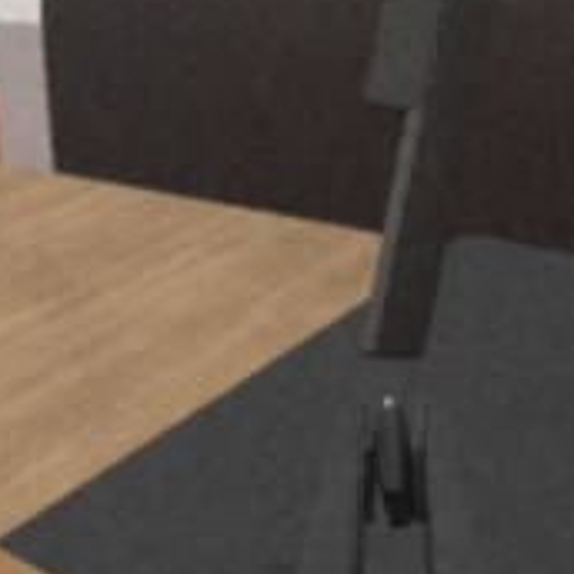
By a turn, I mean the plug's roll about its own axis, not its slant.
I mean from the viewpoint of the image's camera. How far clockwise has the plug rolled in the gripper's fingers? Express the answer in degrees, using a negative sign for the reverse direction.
-12

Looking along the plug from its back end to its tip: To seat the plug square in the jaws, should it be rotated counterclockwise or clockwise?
clockwise
